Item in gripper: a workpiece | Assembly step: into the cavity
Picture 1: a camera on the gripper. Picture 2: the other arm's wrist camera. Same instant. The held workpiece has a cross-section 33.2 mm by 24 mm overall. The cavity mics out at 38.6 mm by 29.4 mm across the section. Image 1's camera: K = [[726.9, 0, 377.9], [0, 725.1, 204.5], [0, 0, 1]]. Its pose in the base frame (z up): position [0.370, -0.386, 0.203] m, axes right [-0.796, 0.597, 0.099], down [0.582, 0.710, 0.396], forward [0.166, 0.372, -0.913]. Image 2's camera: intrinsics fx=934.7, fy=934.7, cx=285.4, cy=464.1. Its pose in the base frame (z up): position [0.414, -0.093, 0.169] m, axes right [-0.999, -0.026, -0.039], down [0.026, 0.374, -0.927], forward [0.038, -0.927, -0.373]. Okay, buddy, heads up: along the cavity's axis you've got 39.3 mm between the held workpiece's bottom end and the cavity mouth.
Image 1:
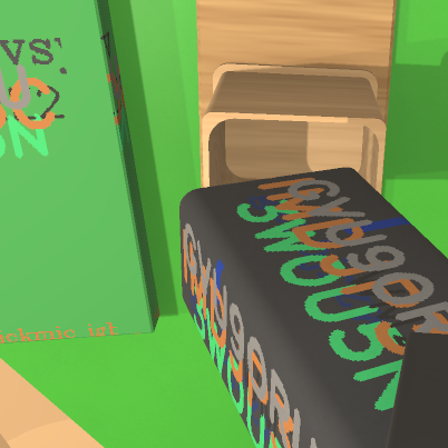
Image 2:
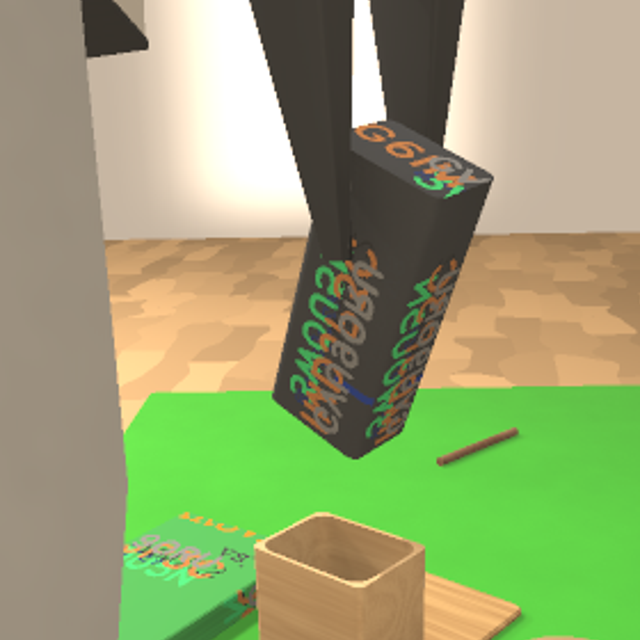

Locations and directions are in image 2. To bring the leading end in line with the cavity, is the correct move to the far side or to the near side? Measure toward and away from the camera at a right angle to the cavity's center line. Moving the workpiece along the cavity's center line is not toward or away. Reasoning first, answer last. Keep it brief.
Image 2: leading end at (337, 412), cavity at (338, 546)
Image 1: leading end at (272, 236), cavity at (293, 181)
Let g be the gap along the axis, d the offset away from image 2's camera, and s the offset to the right in image 2
s ≈ 0.3 mm
In image 2 it looks 37.8 mm out along the axis: 0.89 g + 0.45 d = 37.8
In image 1 it looks 9.9 mm out along the axis: 0.37 g - 0.72 d - 0.59 s = 9.9
Solving: g = 39.3 mm, d = 6.2 mm
Answer: near side

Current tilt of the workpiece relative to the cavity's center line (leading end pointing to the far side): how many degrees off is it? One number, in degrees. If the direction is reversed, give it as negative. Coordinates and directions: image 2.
20
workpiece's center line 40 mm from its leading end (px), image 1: (379, 379)
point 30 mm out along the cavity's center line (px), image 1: (292, 238)
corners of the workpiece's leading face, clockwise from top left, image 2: (267, 395), (322, 368), (407, 429), (353, 462)
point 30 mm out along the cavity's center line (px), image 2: (336, 451)
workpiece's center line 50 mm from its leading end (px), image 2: (382, 259)
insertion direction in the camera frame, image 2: [0.04, 0.93, 0.37]
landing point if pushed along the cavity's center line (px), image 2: (339, 537)
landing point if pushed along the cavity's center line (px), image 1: (278, 161)

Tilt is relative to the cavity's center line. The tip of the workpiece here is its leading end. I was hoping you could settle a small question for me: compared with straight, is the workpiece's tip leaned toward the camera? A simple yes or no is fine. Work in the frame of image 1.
Yes

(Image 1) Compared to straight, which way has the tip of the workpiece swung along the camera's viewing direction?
Toward the camera
